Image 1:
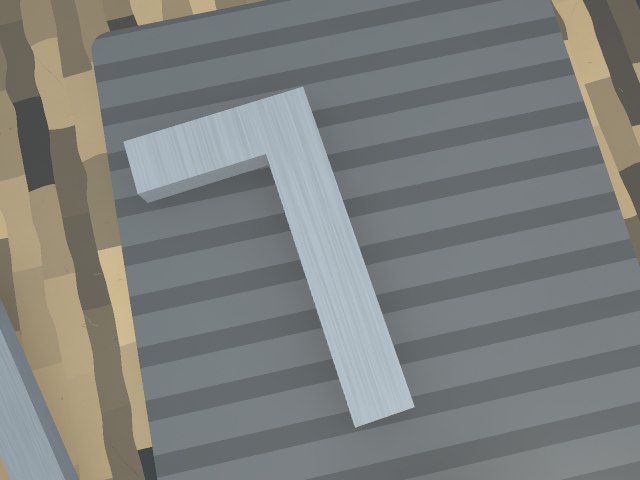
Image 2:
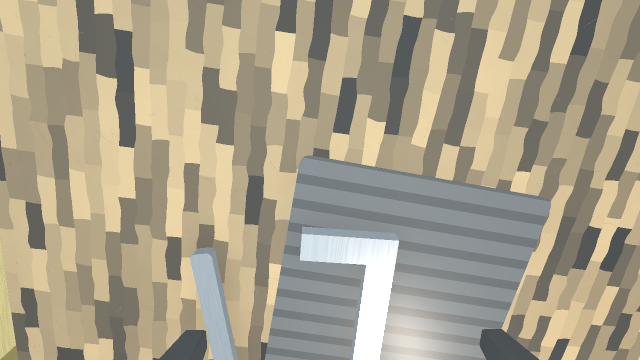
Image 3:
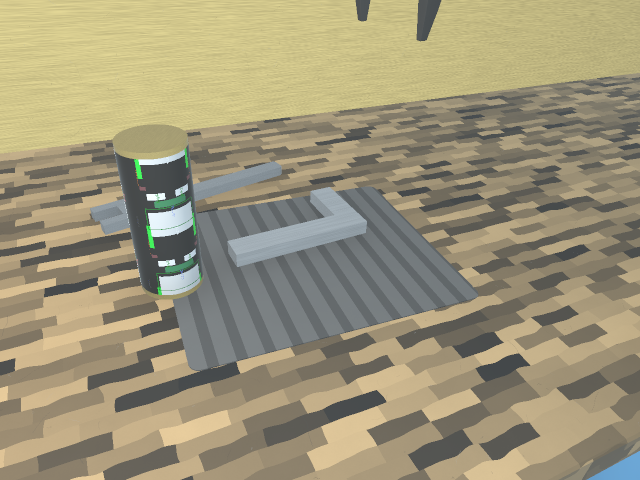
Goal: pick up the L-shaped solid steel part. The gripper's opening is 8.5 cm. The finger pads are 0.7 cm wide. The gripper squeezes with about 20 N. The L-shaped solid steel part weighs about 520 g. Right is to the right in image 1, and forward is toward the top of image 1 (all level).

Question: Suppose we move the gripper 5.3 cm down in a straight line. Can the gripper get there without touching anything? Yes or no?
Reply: Yes
